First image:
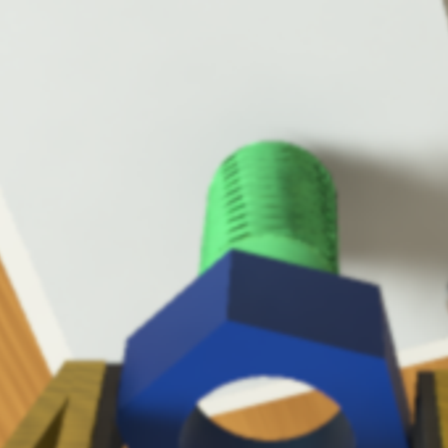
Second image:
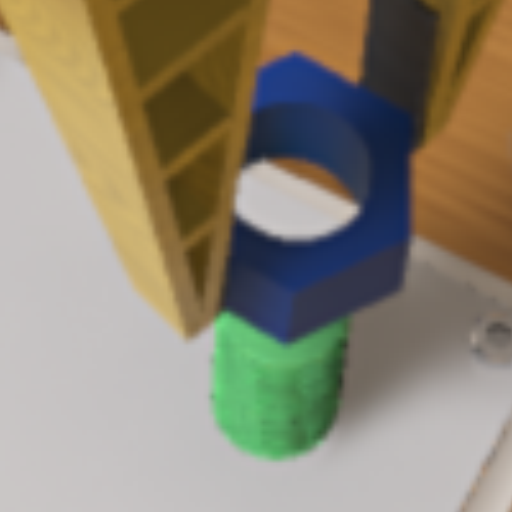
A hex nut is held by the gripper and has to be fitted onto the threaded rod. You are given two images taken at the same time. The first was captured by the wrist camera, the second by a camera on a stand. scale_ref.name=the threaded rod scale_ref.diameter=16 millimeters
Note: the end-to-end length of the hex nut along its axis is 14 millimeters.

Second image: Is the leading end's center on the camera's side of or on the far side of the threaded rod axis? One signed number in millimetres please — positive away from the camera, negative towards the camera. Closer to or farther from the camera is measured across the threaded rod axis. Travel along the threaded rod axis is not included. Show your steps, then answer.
The second image: leading end at [286, 225], threaded rod at [284, 303]
The first image: leading end at [269, 372], threaded rod at [268, 300]
Let g be the gap along the axis, d the offset away from the second image's camera, and s the offset to the right in the second image
s ≈ -0.6 mm
In the second image it looks 8.6 mm out along the axis: 0.45 g + 0.89 d = 8.6
In the first image it looks 7.2 mm out along the axis: 0.48 g - 0.58 d + 0.66 s = 7.2
Solving: g = 17.1 mm, d = 1.0 mm
Final answer: 1.0
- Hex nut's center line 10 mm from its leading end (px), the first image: [268, 429]
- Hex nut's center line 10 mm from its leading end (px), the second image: [292, 184]
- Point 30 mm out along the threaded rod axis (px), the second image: [296, 177]
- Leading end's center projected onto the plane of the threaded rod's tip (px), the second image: [280, 295]
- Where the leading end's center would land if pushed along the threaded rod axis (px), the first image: [272, 291]
